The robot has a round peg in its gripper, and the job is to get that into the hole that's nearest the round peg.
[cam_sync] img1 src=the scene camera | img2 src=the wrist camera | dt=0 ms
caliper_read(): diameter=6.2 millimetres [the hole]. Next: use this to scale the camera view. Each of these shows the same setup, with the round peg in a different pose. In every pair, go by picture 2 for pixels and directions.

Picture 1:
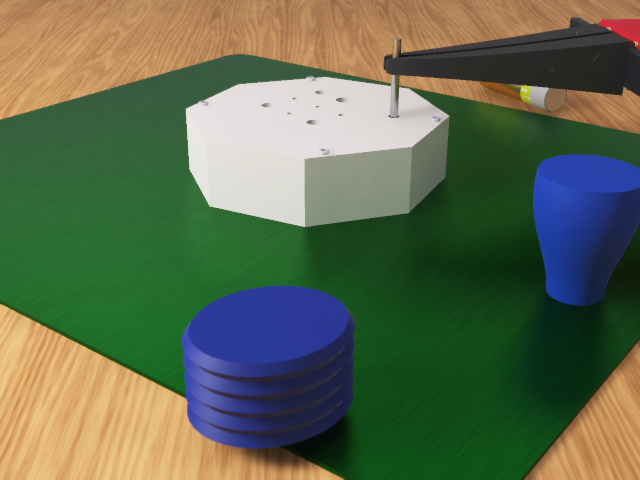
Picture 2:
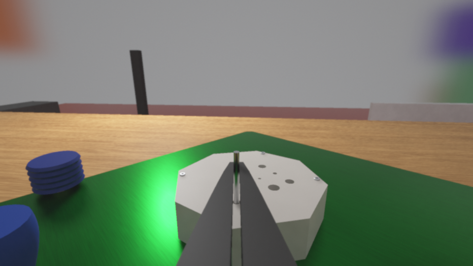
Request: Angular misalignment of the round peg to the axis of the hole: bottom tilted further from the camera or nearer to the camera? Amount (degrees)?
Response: 0°

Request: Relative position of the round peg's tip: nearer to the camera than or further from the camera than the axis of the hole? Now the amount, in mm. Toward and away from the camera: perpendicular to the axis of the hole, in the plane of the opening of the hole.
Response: 0 mm
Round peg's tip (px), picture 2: (236, 201)
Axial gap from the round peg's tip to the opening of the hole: 0 mm

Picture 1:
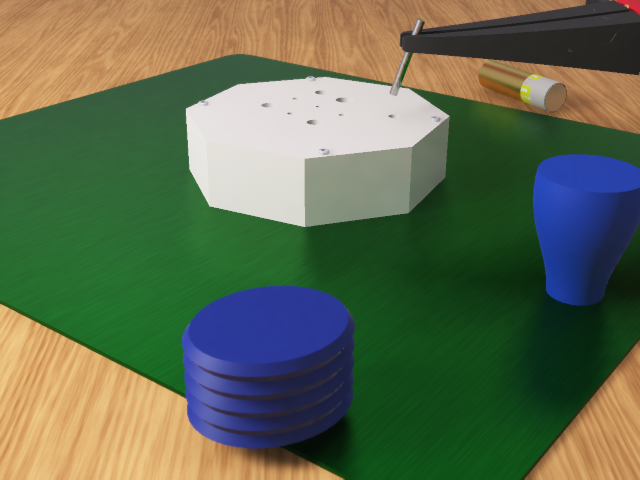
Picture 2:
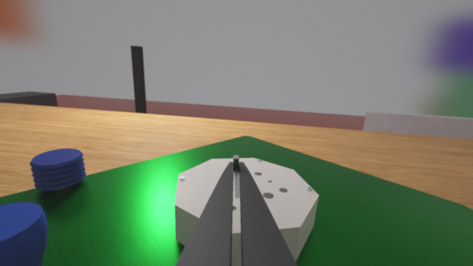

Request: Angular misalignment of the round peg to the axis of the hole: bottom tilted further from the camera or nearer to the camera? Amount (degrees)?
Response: Further, 17°

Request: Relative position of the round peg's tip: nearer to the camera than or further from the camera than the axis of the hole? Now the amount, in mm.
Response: 0 mm
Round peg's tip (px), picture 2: (237, 196)
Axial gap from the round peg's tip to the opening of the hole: 11 mm

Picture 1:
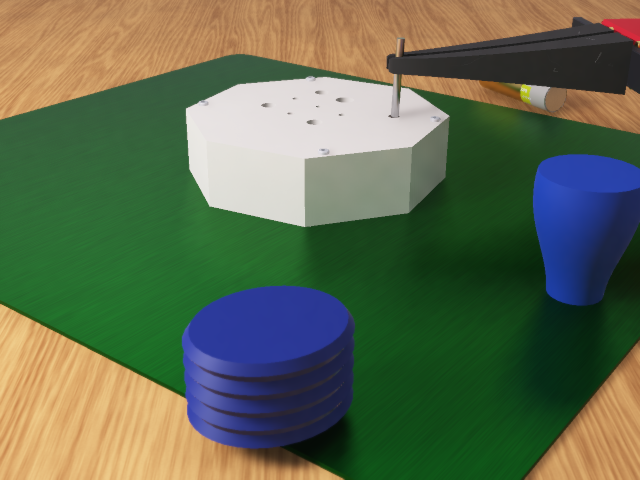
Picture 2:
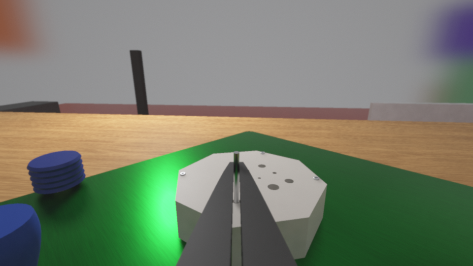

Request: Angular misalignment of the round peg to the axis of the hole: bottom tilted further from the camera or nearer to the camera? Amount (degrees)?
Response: Further, 2°

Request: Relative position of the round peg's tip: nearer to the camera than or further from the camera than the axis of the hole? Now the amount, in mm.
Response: 0 mm
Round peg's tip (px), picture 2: (236, 201)
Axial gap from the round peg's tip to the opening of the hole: 0 mm

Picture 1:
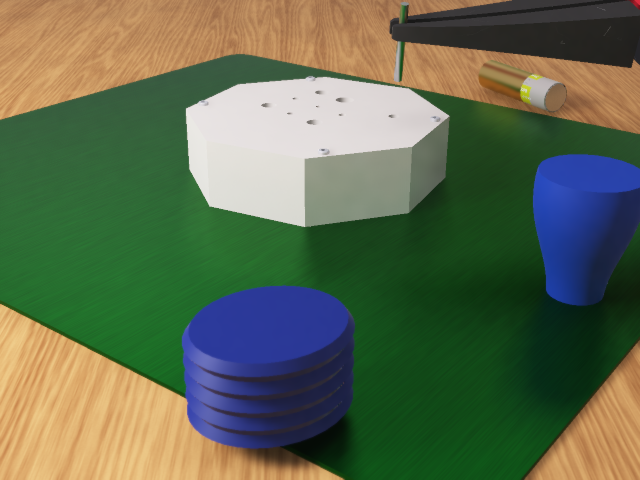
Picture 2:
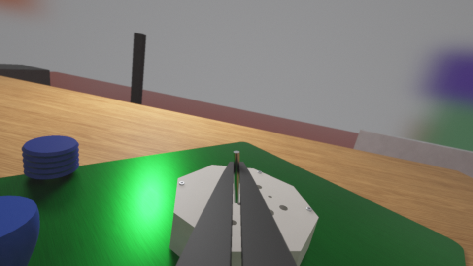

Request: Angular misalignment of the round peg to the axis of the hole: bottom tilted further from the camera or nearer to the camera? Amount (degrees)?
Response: Further, 2°

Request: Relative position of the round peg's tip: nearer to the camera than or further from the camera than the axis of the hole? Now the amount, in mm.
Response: Nearer, 1 mm
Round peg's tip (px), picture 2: (236, 201)
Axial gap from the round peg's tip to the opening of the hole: 20 mm

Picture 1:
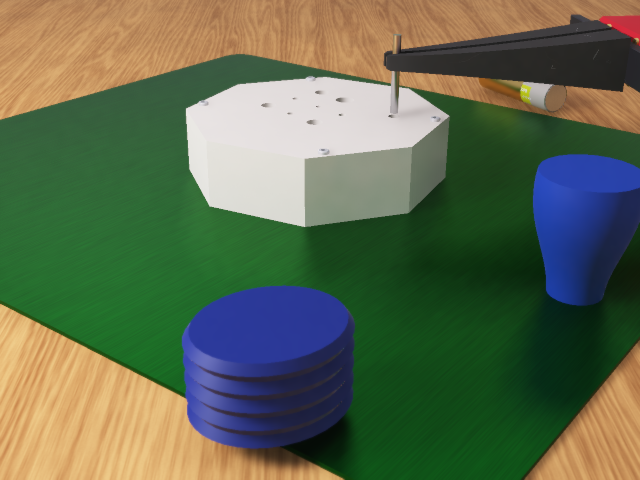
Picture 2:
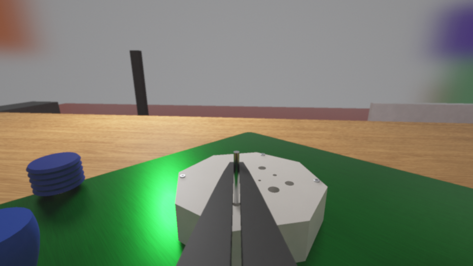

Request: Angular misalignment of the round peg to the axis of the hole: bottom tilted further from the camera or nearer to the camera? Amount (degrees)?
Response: 0°

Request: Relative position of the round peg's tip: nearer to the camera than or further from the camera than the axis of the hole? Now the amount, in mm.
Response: 0 mm
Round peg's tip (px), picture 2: (236, 201)
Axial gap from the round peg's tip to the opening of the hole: 2 mm
